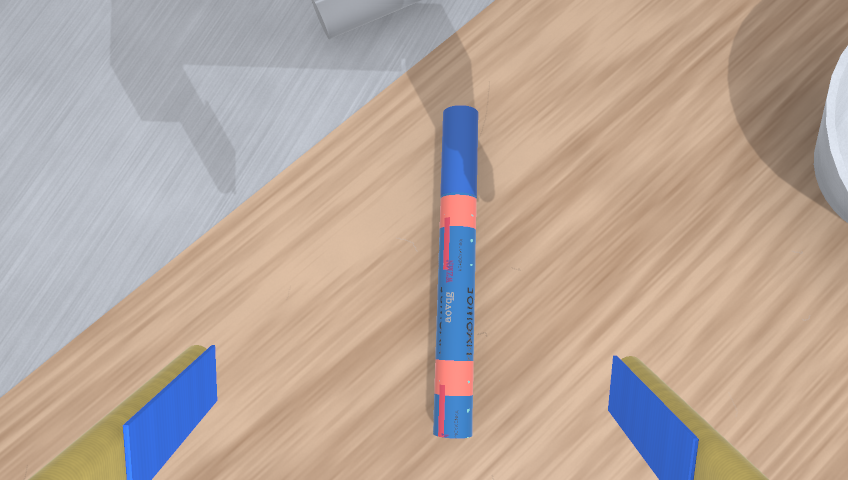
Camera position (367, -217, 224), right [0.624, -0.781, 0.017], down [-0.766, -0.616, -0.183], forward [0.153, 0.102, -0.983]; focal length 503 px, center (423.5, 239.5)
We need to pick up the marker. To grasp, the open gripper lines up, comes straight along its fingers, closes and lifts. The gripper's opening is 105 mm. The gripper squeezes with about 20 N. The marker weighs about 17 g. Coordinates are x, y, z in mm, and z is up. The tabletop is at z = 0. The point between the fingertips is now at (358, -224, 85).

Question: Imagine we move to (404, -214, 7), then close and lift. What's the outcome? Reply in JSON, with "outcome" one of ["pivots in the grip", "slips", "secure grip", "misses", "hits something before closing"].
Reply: {"outcome": "secure grip"}
